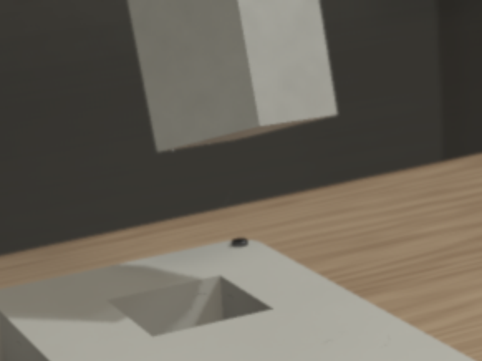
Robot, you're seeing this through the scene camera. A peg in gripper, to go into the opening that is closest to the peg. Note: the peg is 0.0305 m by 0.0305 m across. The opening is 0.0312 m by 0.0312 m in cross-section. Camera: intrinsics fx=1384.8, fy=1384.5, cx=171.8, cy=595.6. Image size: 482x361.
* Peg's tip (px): [247, 133]
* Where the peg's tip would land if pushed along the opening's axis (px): [256, 287]
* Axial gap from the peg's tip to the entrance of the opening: 37.3 mm

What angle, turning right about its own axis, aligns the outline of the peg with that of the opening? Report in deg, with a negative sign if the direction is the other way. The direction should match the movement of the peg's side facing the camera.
-29

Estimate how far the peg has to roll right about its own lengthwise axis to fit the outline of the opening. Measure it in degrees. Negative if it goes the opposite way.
-29
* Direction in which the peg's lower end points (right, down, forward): [0.20, 0.94, 0.26]

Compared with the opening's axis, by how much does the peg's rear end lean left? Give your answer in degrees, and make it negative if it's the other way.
7

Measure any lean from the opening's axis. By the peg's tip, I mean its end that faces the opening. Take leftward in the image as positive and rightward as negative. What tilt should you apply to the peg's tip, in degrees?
7°

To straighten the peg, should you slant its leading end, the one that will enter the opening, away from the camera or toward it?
away

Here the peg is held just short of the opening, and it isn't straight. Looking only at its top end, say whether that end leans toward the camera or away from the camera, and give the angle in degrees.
Away from the camera, 15°
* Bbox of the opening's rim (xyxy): [106, 275, 273, 336]
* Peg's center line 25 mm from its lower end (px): [227, 20]
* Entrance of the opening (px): [188, 304]

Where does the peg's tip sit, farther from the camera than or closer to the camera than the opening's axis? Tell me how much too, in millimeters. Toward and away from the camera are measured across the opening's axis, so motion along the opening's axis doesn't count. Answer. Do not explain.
Farther, 8.7 mm

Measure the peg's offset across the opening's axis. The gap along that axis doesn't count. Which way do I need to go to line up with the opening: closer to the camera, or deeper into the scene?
Closer to the camera.
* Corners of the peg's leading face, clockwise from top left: [157, 151], [259, 126], [337, 114], [236, 139]
